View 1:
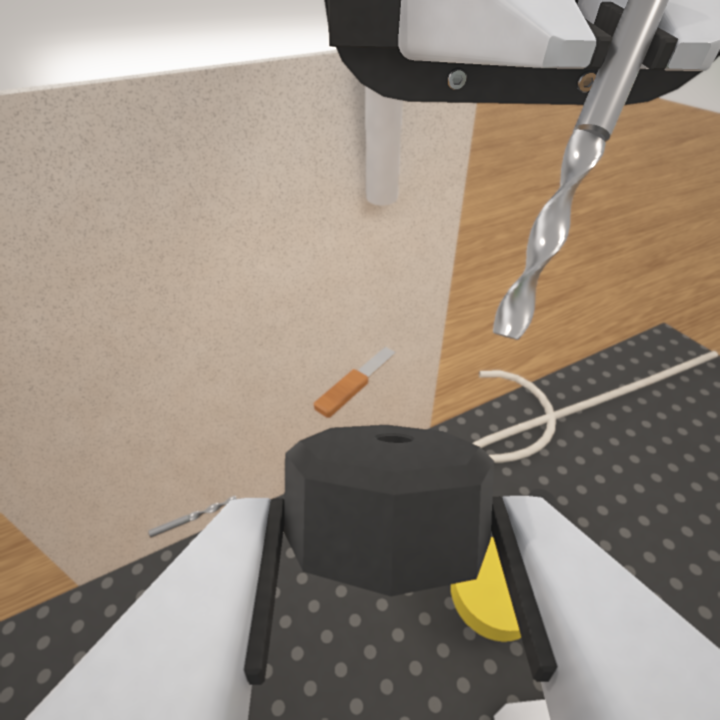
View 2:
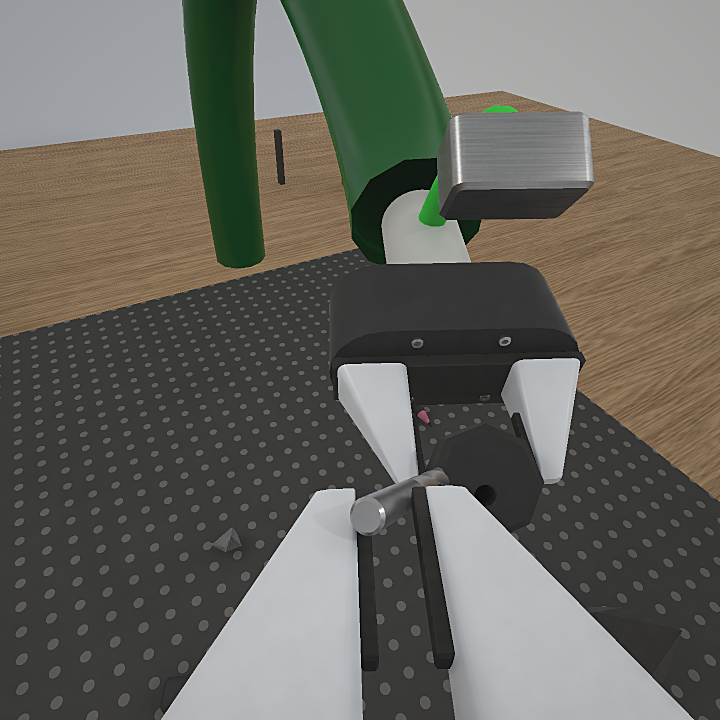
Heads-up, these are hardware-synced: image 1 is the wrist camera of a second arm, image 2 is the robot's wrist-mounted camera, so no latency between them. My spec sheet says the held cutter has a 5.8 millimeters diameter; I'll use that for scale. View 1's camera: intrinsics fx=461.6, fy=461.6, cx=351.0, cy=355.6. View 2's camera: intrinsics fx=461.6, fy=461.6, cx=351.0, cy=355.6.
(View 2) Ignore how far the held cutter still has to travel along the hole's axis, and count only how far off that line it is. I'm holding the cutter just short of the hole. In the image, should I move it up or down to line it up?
down

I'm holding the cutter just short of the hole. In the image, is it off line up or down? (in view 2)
up

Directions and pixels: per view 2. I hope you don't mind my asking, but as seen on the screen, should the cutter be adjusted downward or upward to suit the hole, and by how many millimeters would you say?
Downward, 7.5 mm

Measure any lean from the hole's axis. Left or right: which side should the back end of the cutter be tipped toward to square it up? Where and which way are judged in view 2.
Right

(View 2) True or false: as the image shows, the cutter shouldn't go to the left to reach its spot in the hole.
True

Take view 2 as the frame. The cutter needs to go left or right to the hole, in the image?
Right

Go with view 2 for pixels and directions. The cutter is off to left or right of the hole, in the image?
Left
